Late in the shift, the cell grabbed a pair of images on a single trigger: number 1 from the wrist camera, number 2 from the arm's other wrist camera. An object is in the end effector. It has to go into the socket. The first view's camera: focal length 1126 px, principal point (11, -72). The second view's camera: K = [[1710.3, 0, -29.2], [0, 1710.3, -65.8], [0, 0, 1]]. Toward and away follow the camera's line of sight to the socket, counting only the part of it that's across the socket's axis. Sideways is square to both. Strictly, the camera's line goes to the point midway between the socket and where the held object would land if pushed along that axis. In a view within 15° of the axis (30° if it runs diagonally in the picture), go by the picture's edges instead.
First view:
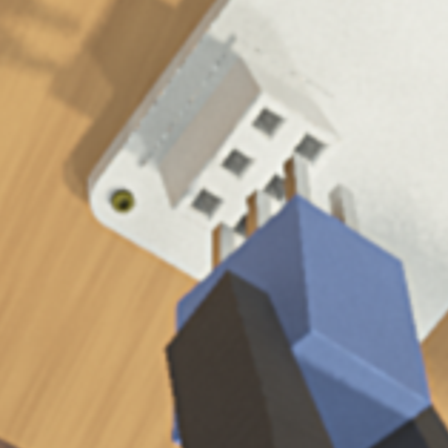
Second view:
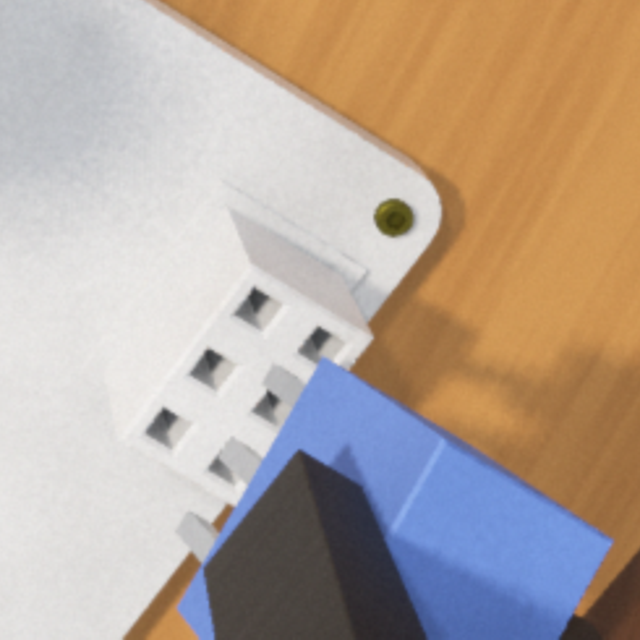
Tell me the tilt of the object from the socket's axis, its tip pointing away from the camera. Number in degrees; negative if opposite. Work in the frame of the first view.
-6.5

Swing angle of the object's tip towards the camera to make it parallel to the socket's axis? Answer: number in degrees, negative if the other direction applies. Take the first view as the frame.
-6.5

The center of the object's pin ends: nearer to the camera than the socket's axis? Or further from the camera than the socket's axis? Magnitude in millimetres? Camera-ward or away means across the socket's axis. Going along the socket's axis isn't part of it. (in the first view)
1 mm nearer

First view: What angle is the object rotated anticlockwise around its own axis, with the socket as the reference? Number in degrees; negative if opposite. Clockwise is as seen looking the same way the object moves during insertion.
-0.6
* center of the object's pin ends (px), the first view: (280, 211)
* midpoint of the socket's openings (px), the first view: (257, 176)
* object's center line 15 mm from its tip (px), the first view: (286, 290)
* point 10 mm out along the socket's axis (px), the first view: (273, 209)
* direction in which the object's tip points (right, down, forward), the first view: [0.15, -0.47, 0.87]
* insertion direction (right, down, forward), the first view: [-0.03, -0.26, 0.96]
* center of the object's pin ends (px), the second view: (268, 471)
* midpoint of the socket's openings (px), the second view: (245, 391)
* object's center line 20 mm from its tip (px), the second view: (358, 554)
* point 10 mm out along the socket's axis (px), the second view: (264, 445)
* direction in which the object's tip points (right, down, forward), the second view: [-0.21, -0.04, 0.98]
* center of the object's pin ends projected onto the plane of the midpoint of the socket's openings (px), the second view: (243, 401)
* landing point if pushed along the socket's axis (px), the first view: (258, 169)

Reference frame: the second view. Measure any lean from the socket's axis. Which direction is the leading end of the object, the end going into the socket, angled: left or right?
left
